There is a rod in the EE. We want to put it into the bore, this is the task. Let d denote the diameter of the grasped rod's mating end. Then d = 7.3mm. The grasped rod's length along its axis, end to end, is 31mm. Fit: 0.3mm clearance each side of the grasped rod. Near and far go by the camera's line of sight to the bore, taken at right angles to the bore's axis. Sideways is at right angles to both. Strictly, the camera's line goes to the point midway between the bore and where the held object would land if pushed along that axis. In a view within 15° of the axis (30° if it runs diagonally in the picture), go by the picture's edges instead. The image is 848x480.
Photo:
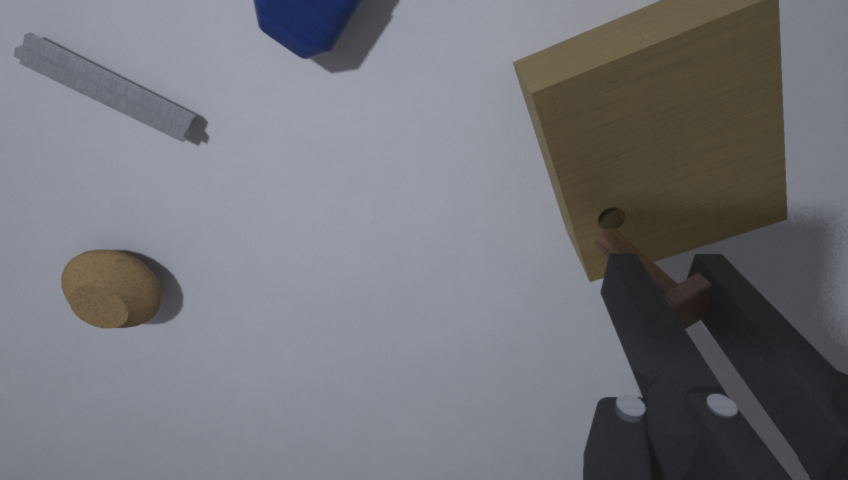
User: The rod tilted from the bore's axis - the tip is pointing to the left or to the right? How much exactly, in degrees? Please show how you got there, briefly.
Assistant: Tip at (606,238)
30 mm back along its center line: (686,312)
If it were straight, that would be at (646,310)
The difference has a component of 34.2 px to the right
At about 4.59 px/mm, that's 34.2 / 4.59 = 7.5 mm
Its rear end leans asin(7.5 / 30) = 14° that way, so its tip points to the left
So: 14° left
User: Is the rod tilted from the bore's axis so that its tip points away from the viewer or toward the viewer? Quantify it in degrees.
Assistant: 17° toward
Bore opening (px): (611,219)
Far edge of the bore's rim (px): (617,228)
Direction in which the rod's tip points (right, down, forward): [-0.37, -0.58, 0.73]
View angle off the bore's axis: 37°
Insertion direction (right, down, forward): [-0.01, -0.55, 0.84]
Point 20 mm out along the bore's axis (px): (636,259)
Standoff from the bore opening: 7.8 mm
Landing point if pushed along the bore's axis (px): (598,224)
